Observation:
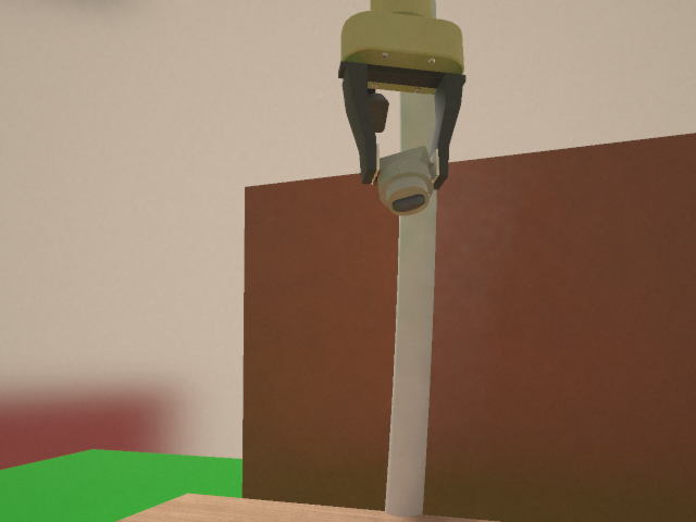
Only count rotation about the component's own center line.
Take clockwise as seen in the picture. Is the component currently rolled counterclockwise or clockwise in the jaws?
counterclockwise
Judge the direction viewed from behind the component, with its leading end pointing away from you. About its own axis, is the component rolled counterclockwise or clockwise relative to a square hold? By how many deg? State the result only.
clockwise, 27°
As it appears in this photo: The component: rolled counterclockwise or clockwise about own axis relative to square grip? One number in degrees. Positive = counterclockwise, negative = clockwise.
27
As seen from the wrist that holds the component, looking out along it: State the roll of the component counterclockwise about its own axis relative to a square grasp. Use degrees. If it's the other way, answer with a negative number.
-27
